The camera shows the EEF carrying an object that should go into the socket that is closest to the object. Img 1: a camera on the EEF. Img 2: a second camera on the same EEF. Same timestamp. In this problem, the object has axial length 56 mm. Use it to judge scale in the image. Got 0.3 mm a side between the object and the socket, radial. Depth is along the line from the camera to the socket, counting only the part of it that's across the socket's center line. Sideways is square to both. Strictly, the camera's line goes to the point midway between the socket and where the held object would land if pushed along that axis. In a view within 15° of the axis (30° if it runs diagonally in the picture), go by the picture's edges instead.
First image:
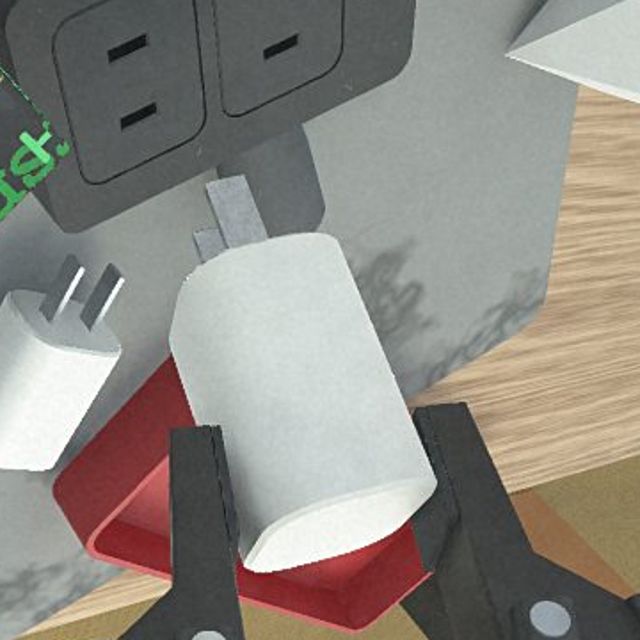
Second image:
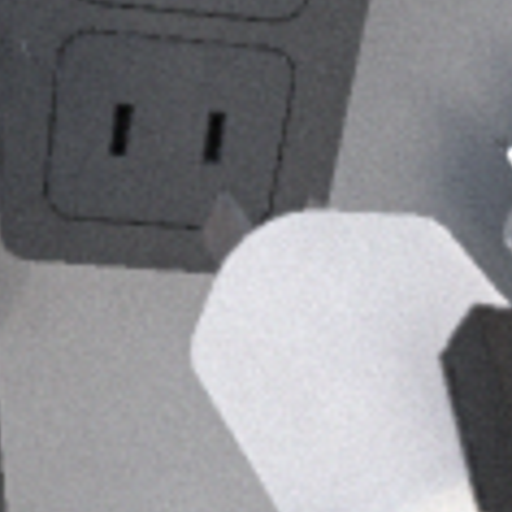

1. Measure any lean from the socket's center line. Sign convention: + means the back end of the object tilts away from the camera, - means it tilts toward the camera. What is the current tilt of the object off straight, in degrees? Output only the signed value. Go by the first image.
+8
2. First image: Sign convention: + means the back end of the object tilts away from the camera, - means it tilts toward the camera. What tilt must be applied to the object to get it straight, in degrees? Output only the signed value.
-8
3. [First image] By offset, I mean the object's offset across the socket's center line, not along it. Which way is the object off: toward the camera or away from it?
Away from the camera, 6.2 mm.
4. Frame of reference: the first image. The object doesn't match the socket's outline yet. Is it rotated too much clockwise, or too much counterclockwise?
It's rotated too much clockwise.
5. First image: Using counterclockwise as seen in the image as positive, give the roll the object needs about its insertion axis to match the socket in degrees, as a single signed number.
7
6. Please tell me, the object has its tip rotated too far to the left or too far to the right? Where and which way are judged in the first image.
Too far to the right.
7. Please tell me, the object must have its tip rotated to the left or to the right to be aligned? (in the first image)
To the left.
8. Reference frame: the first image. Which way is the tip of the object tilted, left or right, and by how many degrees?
Right, 19 degrees
